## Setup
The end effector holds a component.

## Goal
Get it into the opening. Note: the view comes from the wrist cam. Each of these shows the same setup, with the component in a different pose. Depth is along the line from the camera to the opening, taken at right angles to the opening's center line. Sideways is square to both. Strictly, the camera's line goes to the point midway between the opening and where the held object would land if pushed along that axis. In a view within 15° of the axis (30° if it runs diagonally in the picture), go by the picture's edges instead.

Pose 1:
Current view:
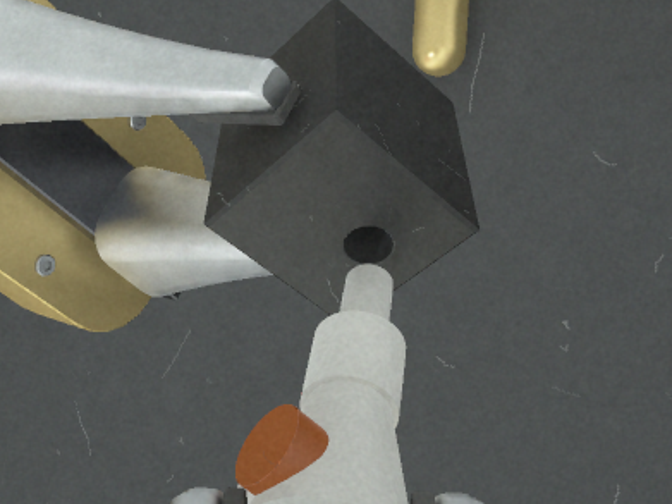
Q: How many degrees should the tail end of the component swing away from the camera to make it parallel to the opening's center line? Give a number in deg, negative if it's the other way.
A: +1
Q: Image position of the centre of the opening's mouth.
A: (368, 246)

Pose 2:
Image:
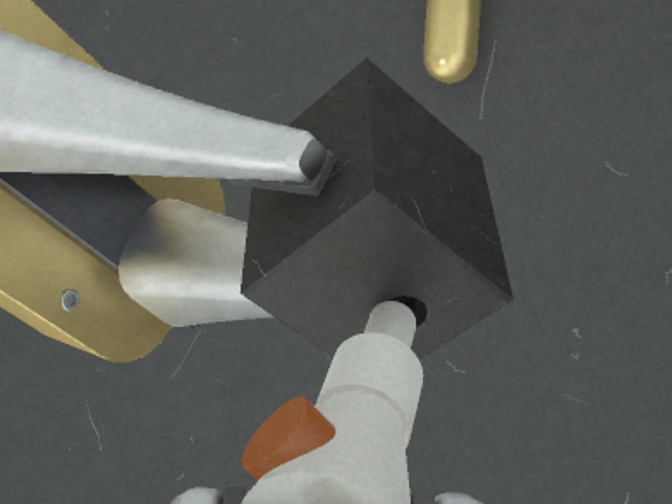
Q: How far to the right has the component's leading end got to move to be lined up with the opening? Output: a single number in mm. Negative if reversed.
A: +1
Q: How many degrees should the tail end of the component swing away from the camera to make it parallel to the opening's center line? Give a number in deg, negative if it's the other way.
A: +14
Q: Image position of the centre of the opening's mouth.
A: (403, 314)

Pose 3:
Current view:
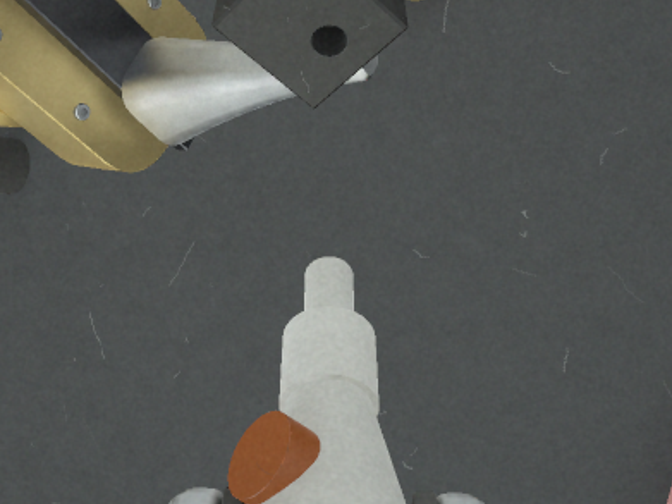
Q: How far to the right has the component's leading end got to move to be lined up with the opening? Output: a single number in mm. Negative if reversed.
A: 0
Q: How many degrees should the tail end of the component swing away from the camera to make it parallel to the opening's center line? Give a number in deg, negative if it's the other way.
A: 0
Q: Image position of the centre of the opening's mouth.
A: (329, 41)

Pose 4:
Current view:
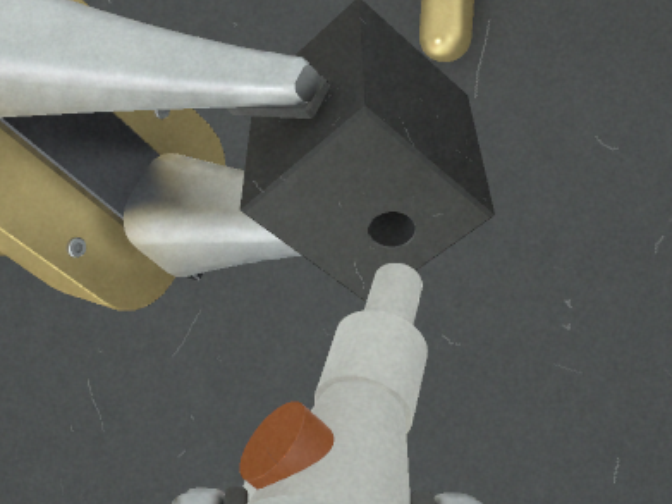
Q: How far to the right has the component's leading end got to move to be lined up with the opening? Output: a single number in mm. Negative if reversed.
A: 0
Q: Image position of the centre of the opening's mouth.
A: (392, 230)

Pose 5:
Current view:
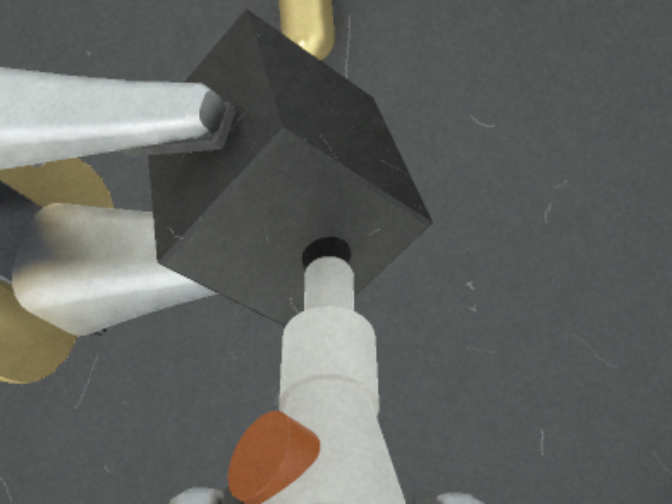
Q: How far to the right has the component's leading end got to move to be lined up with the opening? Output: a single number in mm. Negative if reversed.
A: 0
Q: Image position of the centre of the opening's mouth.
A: (326, 256)

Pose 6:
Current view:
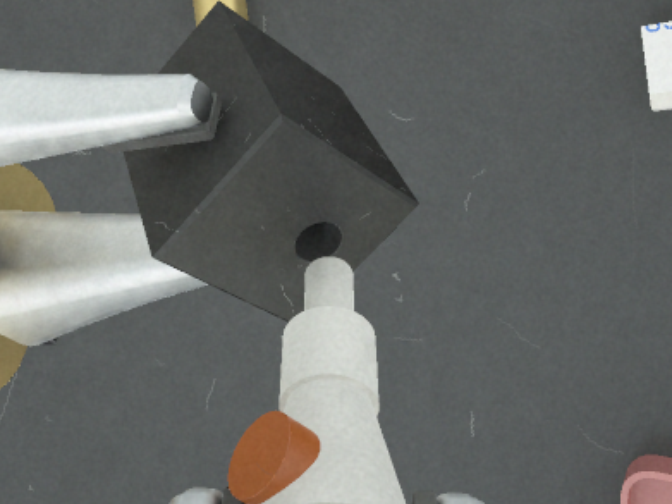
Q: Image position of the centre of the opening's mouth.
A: (318, 242)

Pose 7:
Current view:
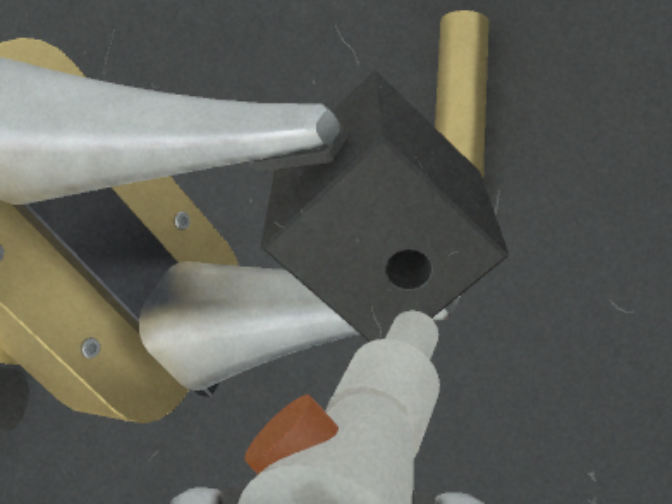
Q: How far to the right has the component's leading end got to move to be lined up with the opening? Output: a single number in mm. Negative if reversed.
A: 0
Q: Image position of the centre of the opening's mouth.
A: (408, 270)

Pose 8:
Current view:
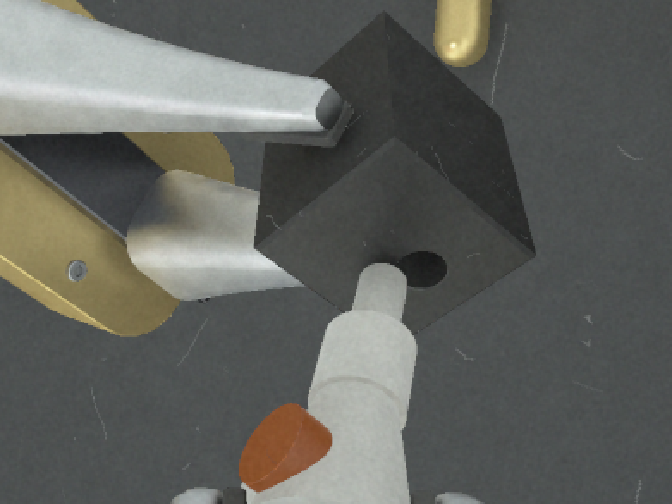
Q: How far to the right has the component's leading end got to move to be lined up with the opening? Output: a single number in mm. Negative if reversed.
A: +5
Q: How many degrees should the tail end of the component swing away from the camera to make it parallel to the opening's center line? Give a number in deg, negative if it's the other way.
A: +2
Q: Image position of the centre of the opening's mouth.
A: (421, 271)
